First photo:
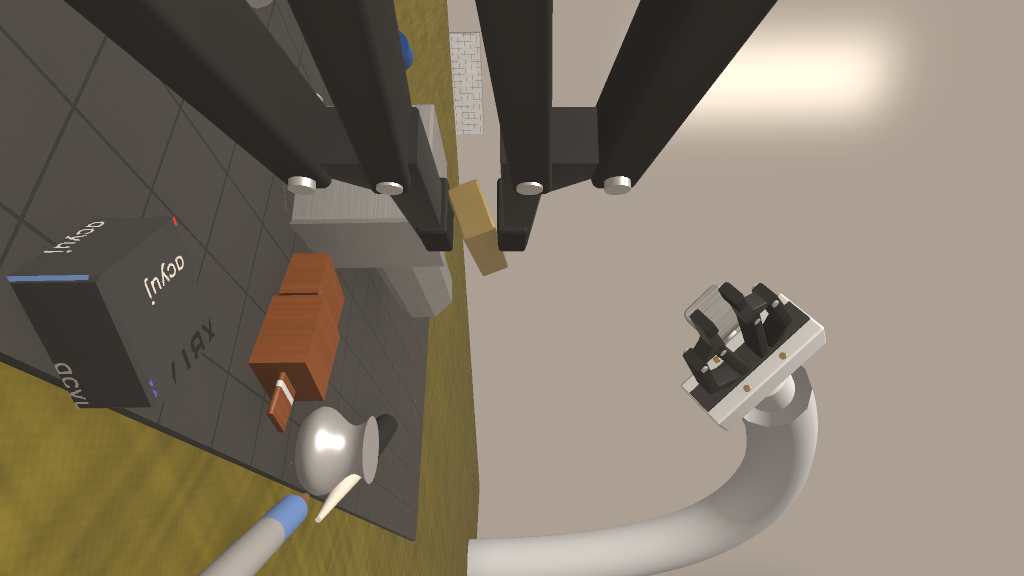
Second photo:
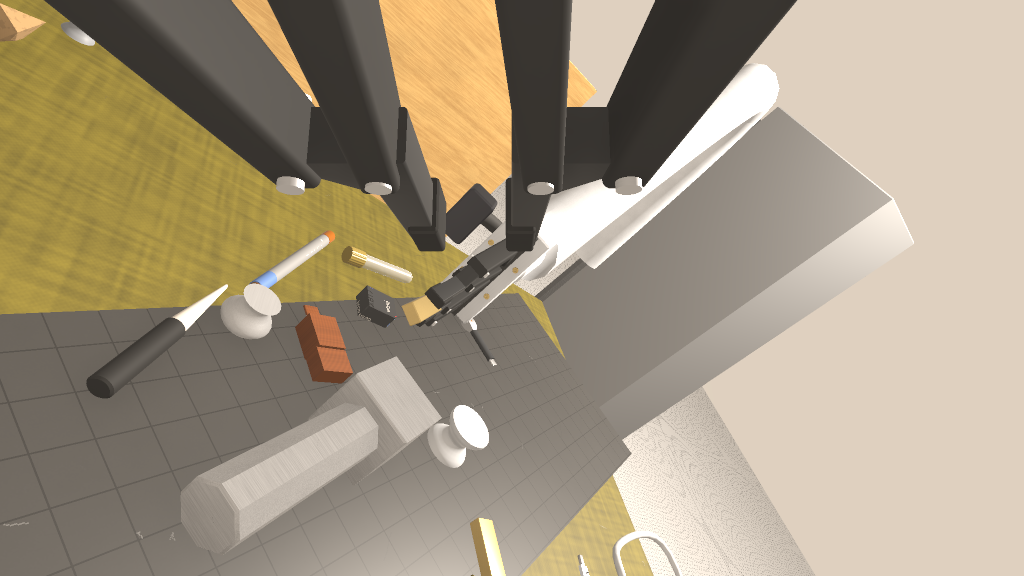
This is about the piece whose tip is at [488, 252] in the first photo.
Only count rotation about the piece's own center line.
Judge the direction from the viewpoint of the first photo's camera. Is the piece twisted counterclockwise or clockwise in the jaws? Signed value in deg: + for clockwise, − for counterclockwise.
-19.8
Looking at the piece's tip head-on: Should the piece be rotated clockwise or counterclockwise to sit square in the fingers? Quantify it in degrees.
counterclockwise, 19.8 degrees
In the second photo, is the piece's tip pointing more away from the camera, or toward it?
toward
